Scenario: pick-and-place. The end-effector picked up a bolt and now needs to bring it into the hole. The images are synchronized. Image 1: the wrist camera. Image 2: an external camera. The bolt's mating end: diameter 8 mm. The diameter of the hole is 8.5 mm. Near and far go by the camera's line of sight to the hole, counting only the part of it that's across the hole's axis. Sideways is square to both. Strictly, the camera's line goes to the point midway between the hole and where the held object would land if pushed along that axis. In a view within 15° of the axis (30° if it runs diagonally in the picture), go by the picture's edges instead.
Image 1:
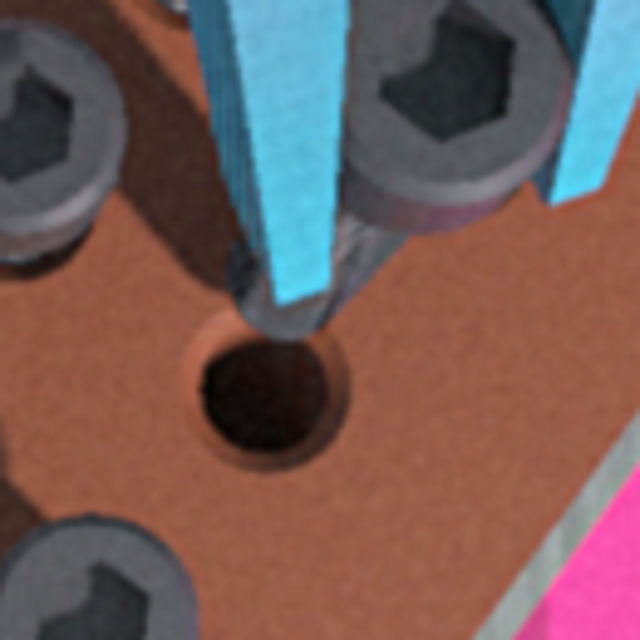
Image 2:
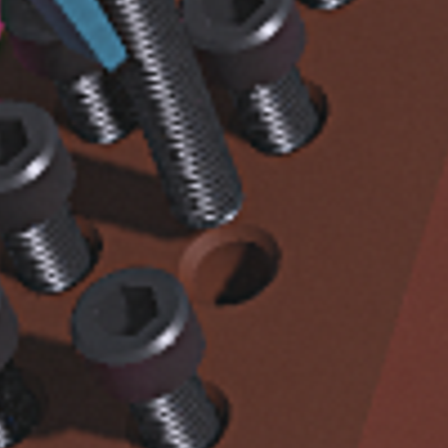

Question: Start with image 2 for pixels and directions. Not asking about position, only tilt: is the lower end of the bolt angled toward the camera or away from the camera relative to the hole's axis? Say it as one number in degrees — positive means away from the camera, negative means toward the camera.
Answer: -1

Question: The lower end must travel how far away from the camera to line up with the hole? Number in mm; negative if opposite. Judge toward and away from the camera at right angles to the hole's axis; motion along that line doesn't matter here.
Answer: -6

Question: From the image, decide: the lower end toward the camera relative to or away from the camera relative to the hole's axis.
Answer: away

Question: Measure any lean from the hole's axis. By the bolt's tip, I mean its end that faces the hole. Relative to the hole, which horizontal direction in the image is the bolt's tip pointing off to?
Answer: Left

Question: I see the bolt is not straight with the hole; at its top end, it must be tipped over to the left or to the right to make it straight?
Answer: It must be tipped to the left.
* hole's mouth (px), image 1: [265, 387]
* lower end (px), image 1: [285, 279]
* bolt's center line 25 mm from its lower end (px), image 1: [352, 192]
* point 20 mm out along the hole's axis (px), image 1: [301, 338]
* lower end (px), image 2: [208, 203]
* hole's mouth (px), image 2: [229, 265]
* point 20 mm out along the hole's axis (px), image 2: [182, 158]
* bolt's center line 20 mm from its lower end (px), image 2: [167, 89]
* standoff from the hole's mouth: 4 mm
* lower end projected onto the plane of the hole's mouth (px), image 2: [216, 222]
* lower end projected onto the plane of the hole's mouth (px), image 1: [279, 289]

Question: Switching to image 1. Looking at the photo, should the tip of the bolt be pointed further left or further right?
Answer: It should be pointed further right.
